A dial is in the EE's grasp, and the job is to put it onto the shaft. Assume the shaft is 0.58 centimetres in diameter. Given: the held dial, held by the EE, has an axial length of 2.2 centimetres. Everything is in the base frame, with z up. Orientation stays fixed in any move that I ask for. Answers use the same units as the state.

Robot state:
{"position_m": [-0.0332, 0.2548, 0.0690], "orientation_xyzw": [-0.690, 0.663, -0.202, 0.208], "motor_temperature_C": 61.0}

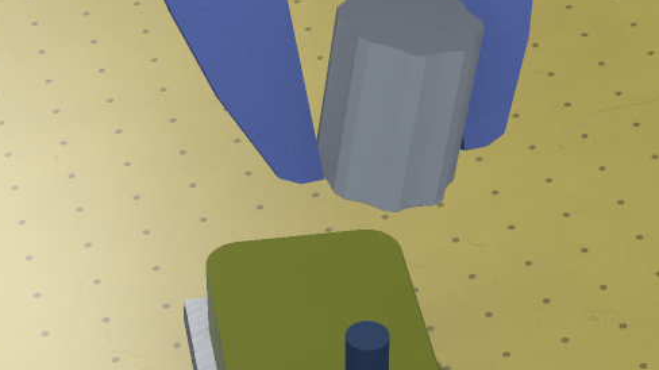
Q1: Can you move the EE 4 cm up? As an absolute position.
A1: [-0.0332, 0.2548, 0.1090]
